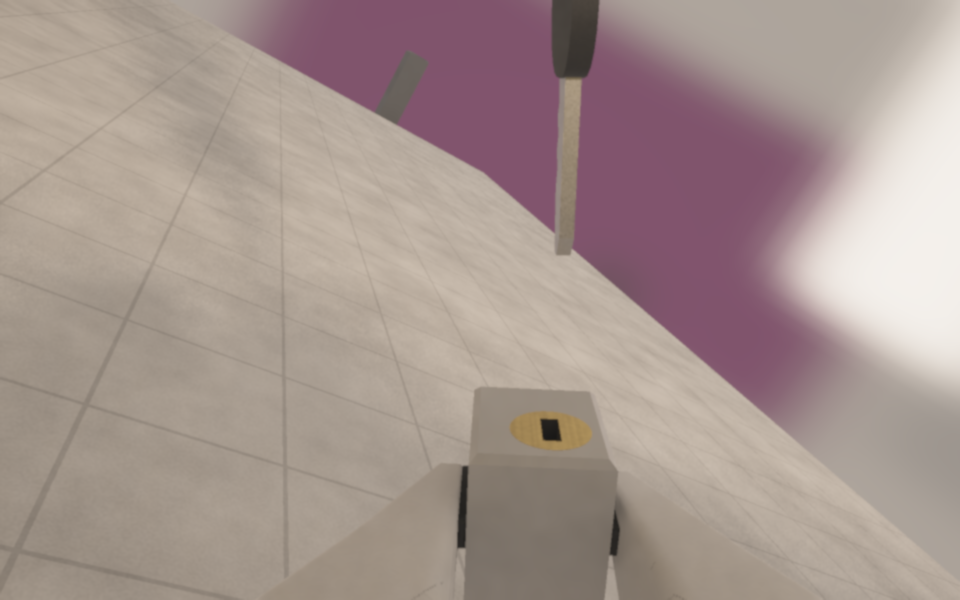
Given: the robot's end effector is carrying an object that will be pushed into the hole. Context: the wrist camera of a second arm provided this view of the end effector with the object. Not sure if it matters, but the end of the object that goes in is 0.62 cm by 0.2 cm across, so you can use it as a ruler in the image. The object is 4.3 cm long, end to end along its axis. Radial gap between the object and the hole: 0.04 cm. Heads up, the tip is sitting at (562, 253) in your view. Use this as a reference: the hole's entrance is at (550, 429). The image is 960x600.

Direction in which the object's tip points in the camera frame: [0.00, 0.94, 0.35]
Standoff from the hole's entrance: 26.6 mm
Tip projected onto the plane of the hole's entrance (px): (549, 425)
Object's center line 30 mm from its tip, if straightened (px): (579, 23)

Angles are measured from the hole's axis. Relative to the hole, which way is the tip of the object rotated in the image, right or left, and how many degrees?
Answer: Right, 1.7 degrees

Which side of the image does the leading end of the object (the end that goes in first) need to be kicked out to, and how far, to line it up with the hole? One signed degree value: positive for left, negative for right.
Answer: 1.7°

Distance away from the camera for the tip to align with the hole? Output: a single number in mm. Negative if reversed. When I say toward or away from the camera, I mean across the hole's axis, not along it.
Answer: -1.3

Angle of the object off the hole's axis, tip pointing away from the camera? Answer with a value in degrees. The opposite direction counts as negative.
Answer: 3.3

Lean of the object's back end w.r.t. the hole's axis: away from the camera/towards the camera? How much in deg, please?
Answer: Towards, 3.3 degrees
